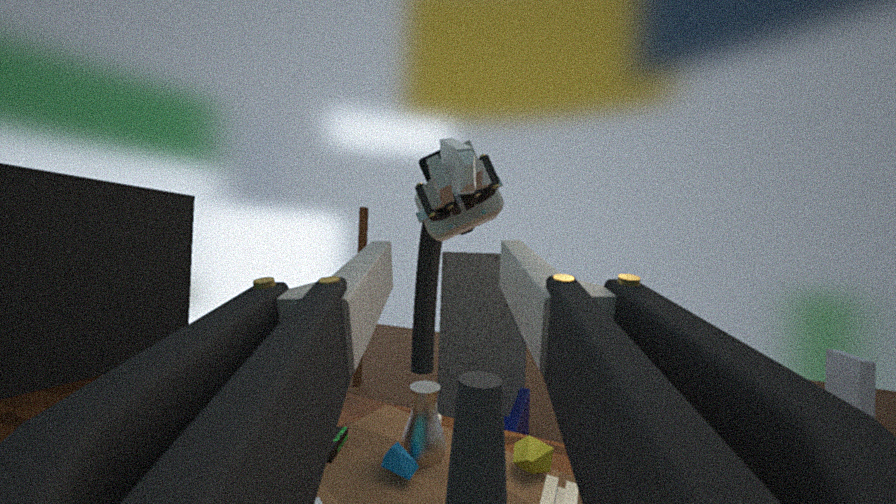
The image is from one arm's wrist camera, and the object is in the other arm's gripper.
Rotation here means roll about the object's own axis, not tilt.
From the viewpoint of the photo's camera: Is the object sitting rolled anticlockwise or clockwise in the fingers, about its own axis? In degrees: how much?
18° clockwise

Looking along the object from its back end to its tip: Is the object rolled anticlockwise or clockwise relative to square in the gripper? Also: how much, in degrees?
18° anticlockwise

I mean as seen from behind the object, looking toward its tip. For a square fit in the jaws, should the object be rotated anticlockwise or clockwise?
clockwise
